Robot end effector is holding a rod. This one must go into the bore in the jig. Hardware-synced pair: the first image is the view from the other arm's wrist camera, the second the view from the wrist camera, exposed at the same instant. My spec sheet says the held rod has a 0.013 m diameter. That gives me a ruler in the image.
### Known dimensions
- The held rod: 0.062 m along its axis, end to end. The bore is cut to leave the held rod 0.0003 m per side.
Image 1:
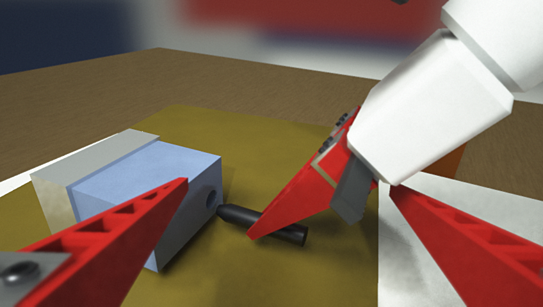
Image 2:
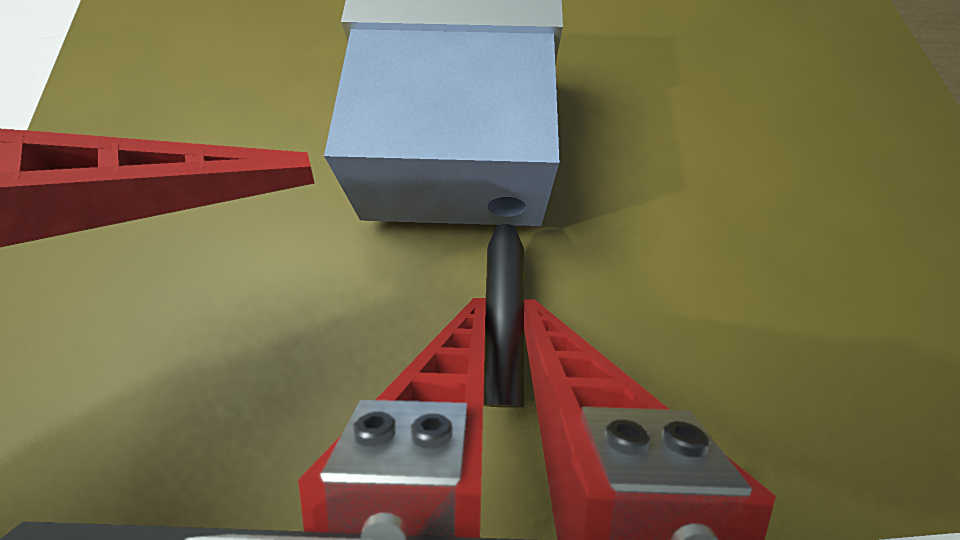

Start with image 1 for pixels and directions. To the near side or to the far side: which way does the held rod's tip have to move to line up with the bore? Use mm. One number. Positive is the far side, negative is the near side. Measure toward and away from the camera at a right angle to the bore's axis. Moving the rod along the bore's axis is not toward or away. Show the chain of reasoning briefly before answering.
Image 1: tip at (218, 209), bore at (211, 199)
Image 2: tip at (505, 228), bore at (506, 207)
Let g be the gap along the axis, d the offset away from image 1's camera, and s the offset downward in image 1
s ≈ 5.0 mm
In image 1 it looks 6.5 mm out along the axis: 0.89 g + 0.46 d - 0.01 s = 6.5
In image 2 it looks -0.2 mm across the axis (right is positive): 0.71 d - 0.7 s = -0.2
Solving: g = 5.0 mm, d = 4.6 mm
Answer: -4.6
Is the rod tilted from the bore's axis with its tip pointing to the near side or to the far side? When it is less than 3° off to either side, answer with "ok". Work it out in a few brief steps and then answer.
If it were straight, the rod would be seen about 64° from end-on
It's seen about 64° from end-on
Its back end leans 64 - 64 = 0°
Answer: ok
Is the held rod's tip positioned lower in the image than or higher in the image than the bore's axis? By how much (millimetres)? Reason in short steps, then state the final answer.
Tip at (218, 209), bore at (211, 199)
Gap along the axis ≈ 5.0 mm
Pushed straight in, it lands at (212, 207)
Its miss has a component of 7.5 px toward the bottom of the picture
Scale that way ≈ 1.5 px/mm
Offset = 7.5 / 1.5 = 5.0 mm
Answer: Lower, 5.0 mm
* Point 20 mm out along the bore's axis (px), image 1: (238, 207)
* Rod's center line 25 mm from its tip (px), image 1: (251, 220)
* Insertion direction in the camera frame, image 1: [-0.92, -0.22, 0.33]
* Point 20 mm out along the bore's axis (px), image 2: (505, 259)
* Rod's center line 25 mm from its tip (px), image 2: (504, 293)
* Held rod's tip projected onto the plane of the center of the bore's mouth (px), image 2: (505, 216)
